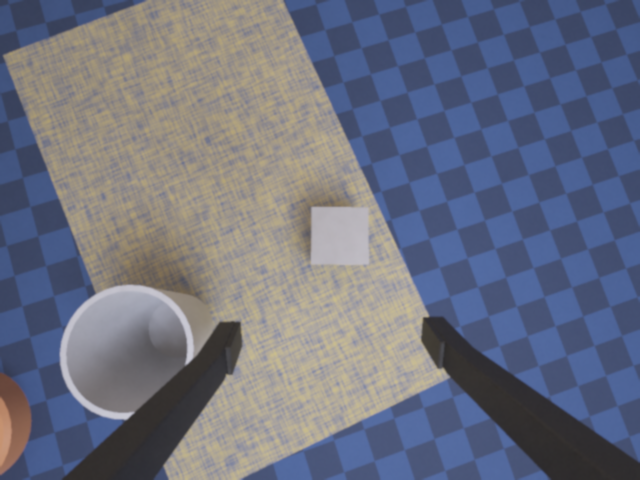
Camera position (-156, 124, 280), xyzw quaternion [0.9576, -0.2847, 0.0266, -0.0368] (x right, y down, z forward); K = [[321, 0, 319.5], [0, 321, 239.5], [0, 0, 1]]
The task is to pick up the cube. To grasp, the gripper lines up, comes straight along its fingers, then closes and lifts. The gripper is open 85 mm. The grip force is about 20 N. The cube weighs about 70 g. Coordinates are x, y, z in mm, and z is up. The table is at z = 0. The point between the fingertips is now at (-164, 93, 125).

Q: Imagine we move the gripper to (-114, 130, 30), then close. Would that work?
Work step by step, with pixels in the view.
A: Open fingertips: (296, 232) and (405, 230)
Their height above the table: 30 mm
Way in: clear.
The fingers overlap it by 16 mm from their tips.
Width at the pads: 41 mm
Once gripped, the pads press on it head-on.
Weight: about 70 g
Center of mass: (337, 238)
The pads can hold that.
Answer: Yes
